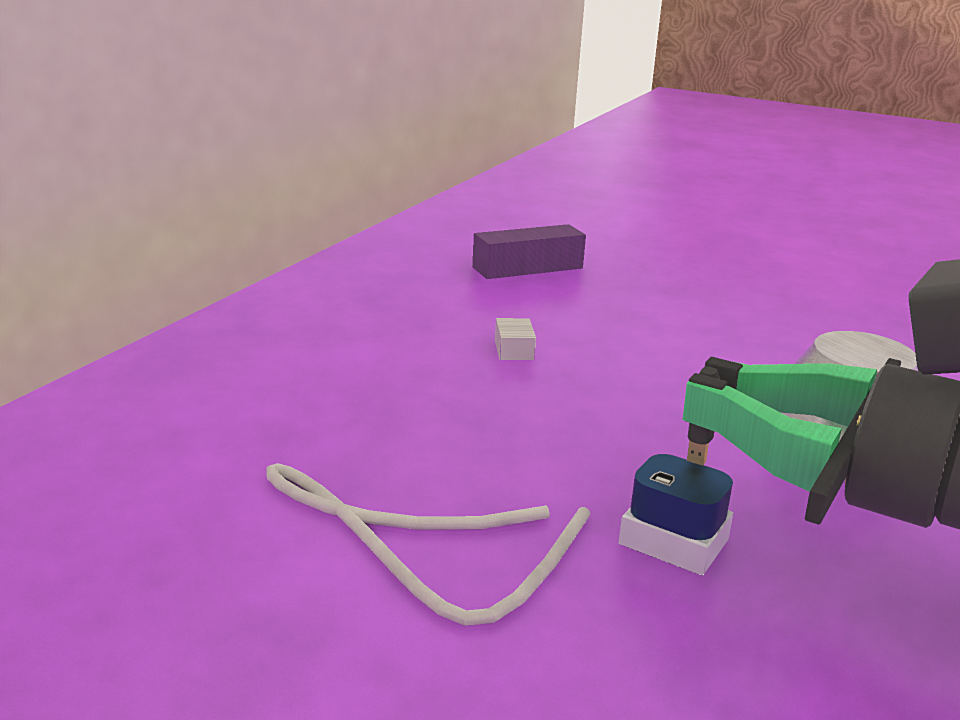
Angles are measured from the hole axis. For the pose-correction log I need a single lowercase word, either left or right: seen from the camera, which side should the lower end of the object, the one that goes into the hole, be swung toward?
left
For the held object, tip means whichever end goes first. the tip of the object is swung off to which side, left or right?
right
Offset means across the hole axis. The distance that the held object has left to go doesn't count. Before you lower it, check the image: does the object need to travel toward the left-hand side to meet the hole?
Yes
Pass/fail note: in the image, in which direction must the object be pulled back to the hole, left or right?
Left
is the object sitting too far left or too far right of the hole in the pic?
too far right
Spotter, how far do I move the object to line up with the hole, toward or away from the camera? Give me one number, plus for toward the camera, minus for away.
+17.9 mm
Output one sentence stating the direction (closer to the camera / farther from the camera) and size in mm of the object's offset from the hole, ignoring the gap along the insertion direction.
The object is 17.9 mm farther from the camera.
